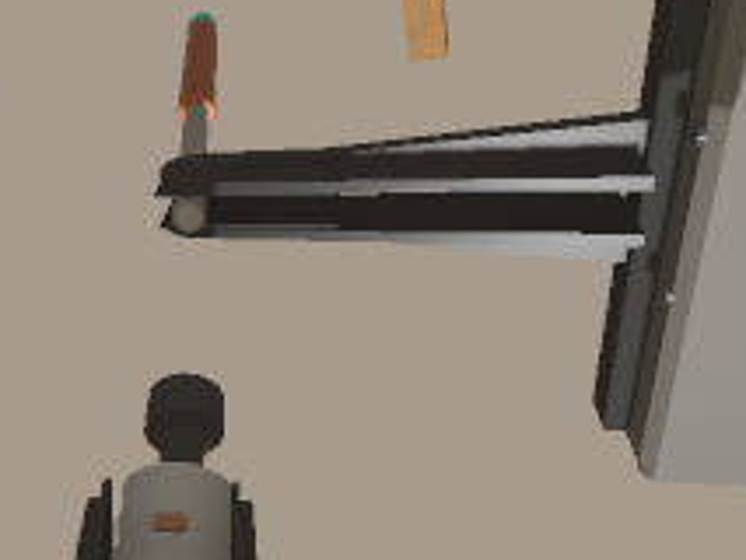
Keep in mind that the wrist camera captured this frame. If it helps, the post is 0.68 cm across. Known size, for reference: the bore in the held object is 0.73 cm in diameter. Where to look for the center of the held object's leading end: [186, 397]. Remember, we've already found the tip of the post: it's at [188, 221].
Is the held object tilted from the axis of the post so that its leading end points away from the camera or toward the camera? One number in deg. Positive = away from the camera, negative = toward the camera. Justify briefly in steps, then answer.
Leading end at [186, 397]
30 mm back along its center line: [174, 543]
If it were straight, that would be at [179, 523]
The difference has a component of 22.5 px away from the camera
At about 4.31 px/mm, that's 22.5 / 4.31 = 5.2 mm
Its back end leans asin(5.2 / 30) = 10° that way, so its leading end points toward the camera
Final answer: -10
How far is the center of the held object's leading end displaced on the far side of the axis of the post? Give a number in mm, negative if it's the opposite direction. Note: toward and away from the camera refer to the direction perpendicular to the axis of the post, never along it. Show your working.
Leading end at [186, 397], post at [188, 221]
Gap along the axis ≈ 30.8 mm
Pushed straight on, it lands at [191, 306]
Its miss has a component of 84.4 px away from the camera
Scale that way ≈ 3.91 px/mm
Offset = 84.4 / 3.91 = 21.6 mm
Final answer: 21.6
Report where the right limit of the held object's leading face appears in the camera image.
[224, 400]
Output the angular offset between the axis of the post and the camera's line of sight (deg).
28°
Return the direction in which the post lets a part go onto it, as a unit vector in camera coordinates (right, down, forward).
[-0.01, -0.49, 0.87]
